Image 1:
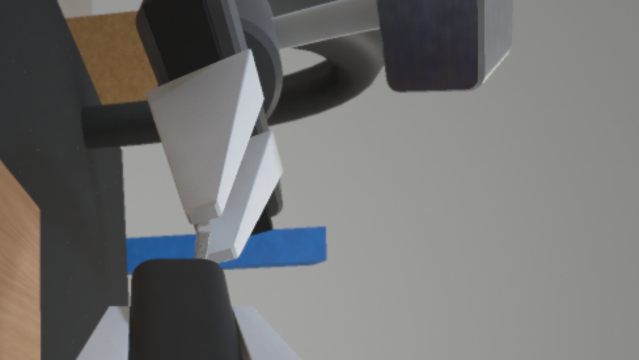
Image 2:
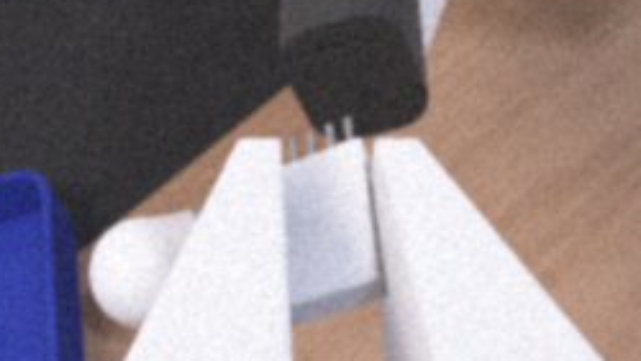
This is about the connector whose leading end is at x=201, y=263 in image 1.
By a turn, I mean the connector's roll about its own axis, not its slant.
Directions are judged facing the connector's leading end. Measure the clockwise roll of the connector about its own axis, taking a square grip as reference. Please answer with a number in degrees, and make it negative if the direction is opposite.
25

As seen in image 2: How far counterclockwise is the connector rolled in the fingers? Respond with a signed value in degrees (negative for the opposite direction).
25

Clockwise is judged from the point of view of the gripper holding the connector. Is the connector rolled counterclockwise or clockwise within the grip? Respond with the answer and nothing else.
counterclockwise
